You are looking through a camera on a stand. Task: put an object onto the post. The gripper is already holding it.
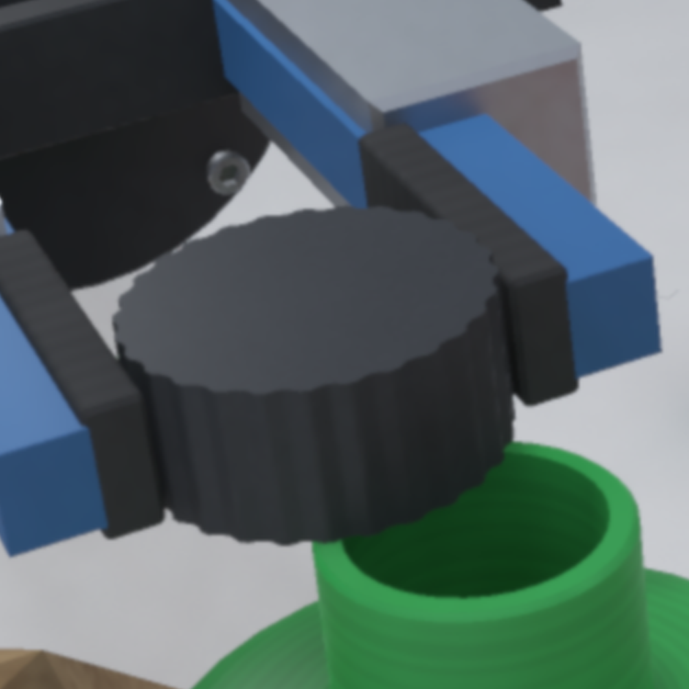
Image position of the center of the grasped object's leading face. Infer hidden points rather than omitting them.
(327, 439)
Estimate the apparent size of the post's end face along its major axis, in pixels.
316 px
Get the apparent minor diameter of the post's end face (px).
169 px
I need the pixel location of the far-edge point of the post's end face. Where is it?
(462, 442)
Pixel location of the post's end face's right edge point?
(631, 503)
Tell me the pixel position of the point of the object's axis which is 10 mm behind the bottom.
(311, 337)
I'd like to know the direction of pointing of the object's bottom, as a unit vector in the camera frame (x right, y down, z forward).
[0.12, 0.90, 0.42]
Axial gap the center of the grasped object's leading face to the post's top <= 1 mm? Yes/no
yes
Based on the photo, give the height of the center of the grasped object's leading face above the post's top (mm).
0.5 mm
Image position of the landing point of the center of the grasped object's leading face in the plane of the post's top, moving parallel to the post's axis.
(327, 444)
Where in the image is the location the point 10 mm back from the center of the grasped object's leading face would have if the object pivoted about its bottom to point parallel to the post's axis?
(314, 336)
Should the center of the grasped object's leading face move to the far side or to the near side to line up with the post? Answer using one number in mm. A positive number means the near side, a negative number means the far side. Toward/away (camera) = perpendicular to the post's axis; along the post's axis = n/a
15.0
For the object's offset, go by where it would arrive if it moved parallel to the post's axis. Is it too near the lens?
No
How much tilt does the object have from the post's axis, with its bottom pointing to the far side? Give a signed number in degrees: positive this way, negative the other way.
0.5
